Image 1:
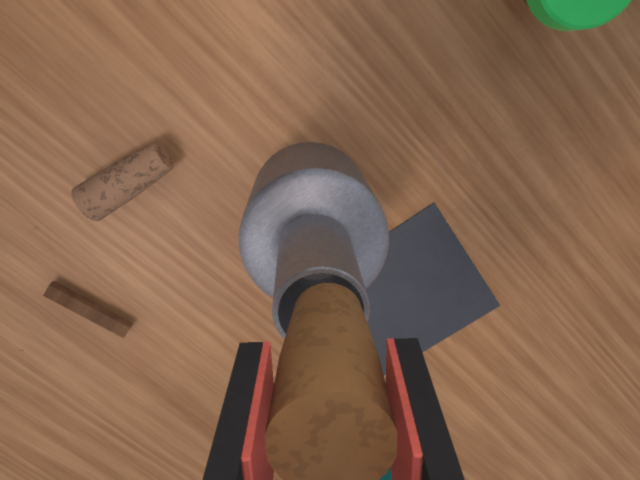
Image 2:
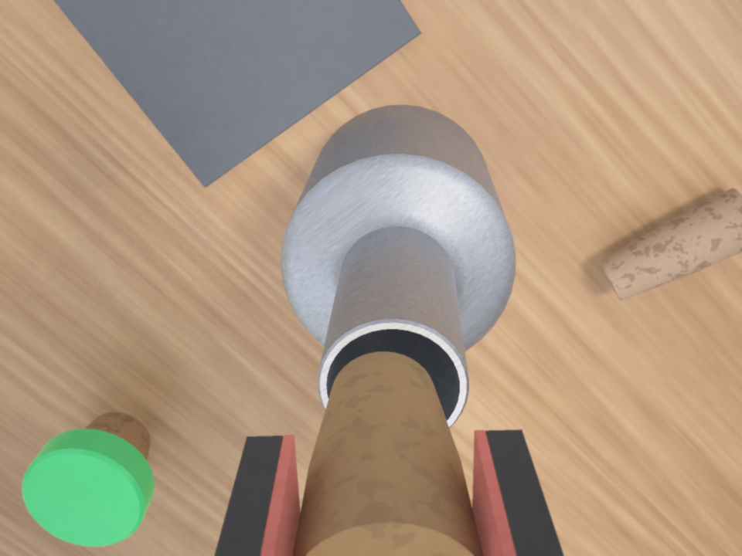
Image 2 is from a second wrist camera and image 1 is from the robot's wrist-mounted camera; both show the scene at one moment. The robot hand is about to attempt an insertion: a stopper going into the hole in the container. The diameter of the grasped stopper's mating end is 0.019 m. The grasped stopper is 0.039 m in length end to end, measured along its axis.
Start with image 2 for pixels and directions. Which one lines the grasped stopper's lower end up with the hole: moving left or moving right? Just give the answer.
Right
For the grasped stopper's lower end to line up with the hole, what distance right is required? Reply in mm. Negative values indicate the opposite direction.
1
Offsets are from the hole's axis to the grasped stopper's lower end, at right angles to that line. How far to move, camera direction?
1 mm toward the camera.
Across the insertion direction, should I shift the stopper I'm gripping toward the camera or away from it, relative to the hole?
I should shift it toward the camera.
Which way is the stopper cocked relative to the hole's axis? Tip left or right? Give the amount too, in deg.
3 degrees left
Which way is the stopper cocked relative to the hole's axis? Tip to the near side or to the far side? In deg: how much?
2 degrees to the far side
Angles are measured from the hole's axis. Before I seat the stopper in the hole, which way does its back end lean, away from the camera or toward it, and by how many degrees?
Toward the camera, by 2 degrees.
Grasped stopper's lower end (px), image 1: [327, 313]
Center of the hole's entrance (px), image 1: [321, 312]
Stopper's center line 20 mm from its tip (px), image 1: [329, 368]
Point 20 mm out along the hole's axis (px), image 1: [326, 364]
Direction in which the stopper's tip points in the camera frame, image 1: [0.00, -0.37, 0.93]
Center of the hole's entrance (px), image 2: [392, 388]
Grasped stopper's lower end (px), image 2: [383, 398]
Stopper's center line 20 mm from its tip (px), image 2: [385, 485]
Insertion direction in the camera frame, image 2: [0.05, -0.40, 0.92]
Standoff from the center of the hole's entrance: 2 mm
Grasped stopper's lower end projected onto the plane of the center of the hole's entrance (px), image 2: [383, 391]
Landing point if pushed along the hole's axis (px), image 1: [327, 309]
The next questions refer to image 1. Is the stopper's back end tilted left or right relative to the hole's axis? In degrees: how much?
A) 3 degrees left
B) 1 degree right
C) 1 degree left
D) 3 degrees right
A
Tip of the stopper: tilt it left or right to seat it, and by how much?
Left by 3°
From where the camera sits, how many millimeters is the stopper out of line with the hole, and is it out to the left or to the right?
1 mm, to the right
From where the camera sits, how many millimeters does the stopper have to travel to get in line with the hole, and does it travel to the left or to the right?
1 mm, to the left
